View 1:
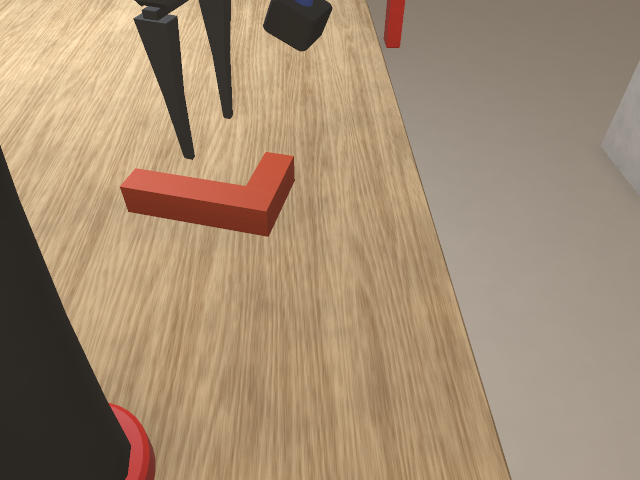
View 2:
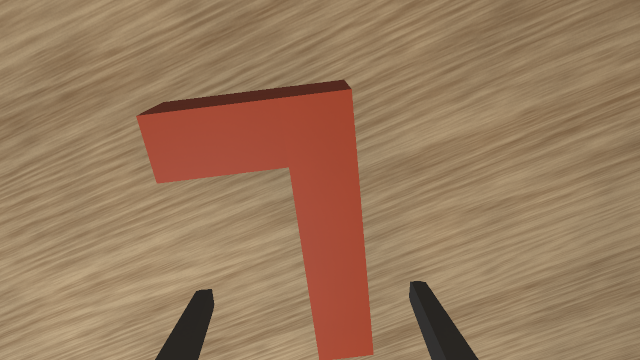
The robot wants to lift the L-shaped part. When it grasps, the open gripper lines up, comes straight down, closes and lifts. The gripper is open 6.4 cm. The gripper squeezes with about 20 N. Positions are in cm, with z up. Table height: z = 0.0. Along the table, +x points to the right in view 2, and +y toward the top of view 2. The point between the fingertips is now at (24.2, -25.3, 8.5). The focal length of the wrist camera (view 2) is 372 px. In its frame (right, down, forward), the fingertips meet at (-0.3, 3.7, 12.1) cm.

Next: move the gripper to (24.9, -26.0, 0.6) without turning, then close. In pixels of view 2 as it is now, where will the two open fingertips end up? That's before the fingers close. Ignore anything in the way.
(262, 207) and (383, 203)

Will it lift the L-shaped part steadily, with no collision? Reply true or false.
true
